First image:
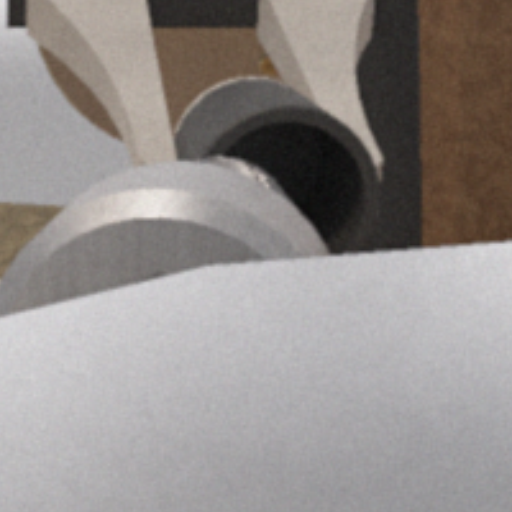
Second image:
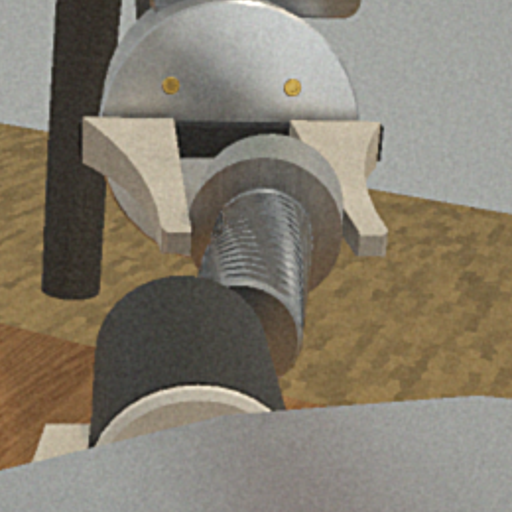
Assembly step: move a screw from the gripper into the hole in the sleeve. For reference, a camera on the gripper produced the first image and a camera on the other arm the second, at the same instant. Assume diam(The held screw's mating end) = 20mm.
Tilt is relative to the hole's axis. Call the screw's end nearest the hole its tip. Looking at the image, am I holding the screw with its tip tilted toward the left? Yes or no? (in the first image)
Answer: No
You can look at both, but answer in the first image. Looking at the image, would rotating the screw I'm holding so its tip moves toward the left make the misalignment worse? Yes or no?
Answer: No
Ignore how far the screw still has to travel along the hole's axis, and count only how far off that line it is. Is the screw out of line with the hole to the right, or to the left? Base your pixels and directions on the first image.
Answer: left
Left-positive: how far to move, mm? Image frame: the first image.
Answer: -10.2 mm
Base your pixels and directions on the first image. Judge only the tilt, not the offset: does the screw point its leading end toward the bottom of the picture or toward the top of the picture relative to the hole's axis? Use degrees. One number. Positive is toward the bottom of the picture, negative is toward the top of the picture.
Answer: 1
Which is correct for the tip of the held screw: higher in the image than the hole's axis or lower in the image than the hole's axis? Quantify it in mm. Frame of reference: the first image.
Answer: lower, 2.0 mm
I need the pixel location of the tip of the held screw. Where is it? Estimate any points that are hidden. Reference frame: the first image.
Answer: (219, 230)
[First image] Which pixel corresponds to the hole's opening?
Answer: (286, 199)
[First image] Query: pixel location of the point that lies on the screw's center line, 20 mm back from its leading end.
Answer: (206, 261)
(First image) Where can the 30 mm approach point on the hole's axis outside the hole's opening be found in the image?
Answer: (326, 247)
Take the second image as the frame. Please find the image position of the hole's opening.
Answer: (180, 354)
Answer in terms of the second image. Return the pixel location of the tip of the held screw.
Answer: (240, 337)
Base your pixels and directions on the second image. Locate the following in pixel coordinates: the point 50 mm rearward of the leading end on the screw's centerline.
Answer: (263, 231)
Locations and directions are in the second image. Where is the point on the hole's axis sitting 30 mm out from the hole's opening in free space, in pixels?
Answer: (172, 282)
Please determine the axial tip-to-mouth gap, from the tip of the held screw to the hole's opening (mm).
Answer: 11.1 mm
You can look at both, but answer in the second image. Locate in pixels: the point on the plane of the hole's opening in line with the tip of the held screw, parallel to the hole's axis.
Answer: (247, 367)
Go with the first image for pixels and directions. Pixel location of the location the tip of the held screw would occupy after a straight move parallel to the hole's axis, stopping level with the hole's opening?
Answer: (210, 213)
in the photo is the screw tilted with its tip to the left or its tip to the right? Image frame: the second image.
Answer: left
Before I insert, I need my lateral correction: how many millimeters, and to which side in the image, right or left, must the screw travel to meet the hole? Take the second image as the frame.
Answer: 9.6 mm, left
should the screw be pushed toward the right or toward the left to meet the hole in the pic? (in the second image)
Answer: toward the left
